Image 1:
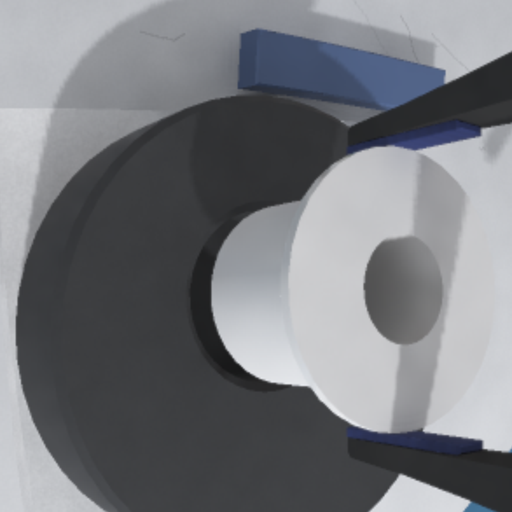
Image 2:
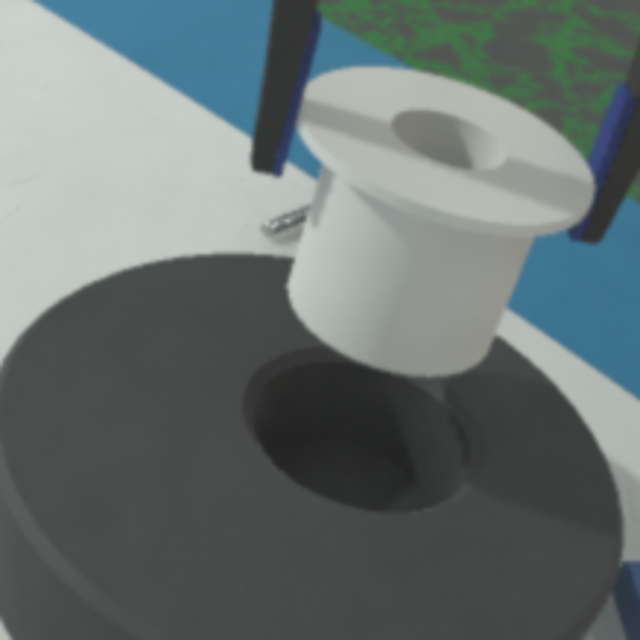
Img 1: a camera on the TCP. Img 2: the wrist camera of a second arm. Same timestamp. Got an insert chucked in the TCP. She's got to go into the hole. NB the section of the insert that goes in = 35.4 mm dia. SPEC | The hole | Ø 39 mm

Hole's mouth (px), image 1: (270, 296)
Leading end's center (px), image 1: (288, 294)
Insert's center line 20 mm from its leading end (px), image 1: (354, 291)
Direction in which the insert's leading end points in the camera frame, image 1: [-0.65, 0.00, 0.76]
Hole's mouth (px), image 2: (366, 424)
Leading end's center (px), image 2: (391, 308)
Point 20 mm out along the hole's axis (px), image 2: (396, 330)
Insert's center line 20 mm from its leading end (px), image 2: (425, 208)
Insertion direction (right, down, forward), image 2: [-0.18, 0.77, 0.62]
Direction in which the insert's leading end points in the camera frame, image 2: [-0.20, 0.76, 0.61]
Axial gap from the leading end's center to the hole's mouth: 1.84 cm
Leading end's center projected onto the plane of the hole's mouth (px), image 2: (364, 392)
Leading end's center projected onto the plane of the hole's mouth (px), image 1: (238, 294)

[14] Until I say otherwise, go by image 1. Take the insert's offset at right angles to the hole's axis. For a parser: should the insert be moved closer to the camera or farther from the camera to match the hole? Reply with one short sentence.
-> It should be moved farther from the camera.

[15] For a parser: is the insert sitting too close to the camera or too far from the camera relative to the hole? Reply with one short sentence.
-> It is too close to the camera.

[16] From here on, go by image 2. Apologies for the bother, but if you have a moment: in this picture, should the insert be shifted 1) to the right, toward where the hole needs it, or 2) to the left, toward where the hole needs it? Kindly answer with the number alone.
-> 1

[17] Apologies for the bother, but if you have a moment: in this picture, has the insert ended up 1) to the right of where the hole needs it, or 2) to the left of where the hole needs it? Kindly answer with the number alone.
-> 2
